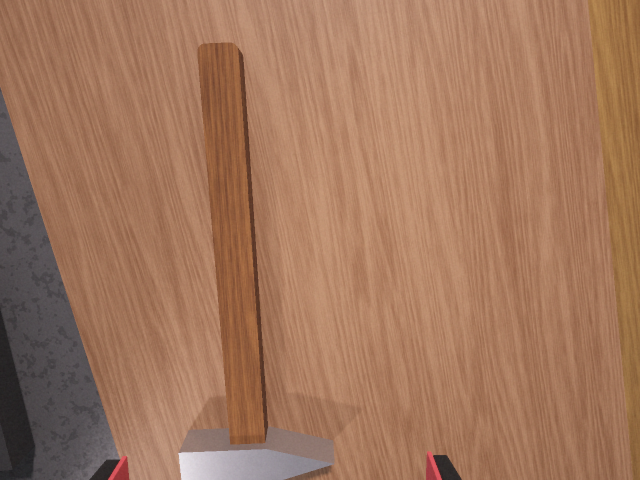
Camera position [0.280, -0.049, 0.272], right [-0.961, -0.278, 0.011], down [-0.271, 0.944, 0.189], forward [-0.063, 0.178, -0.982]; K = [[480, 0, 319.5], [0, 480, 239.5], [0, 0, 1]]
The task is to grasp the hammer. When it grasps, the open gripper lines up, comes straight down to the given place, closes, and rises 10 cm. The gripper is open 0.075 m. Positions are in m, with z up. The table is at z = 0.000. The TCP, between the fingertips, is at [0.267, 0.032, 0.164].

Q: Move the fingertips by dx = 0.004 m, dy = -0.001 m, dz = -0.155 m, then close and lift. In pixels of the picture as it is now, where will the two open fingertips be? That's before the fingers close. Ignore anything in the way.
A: [225, 290] and [357, 289]

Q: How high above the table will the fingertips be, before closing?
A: 0.009 m

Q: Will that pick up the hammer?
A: No.

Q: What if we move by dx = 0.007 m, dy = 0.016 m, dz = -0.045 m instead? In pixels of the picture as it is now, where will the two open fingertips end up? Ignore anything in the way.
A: [149, 423] and [363, 420]

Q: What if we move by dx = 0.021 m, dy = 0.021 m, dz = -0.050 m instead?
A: [112, 419] and [321, 416]
